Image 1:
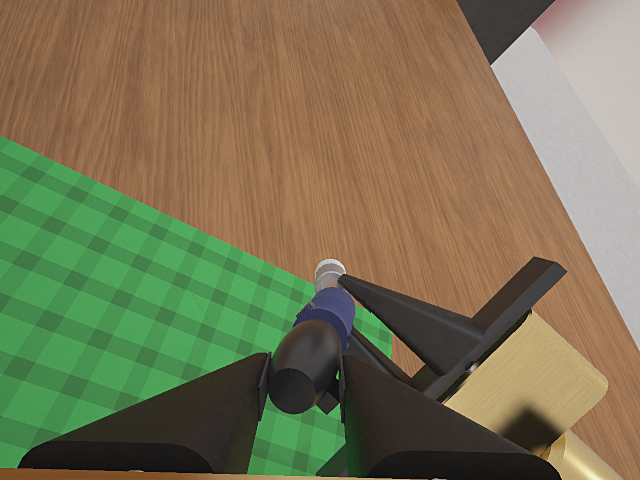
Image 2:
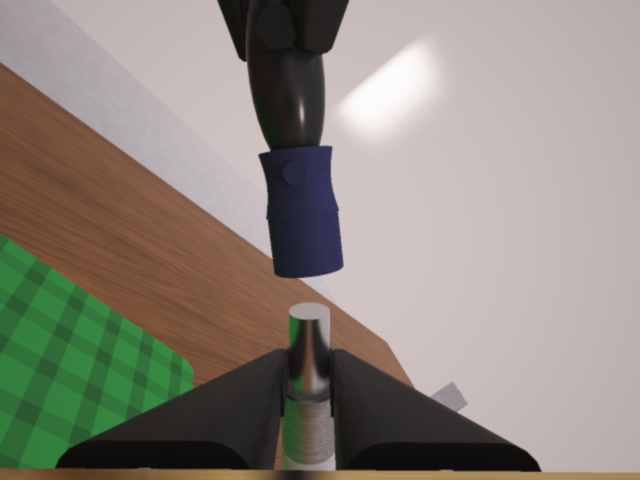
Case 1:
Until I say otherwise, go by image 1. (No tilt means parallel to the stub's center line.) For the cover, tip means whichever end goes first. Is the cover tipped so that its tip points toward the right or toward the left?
Its tip points toward the right.

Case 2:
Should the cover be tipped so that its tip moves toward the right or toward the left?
Its tip should move toward the left.
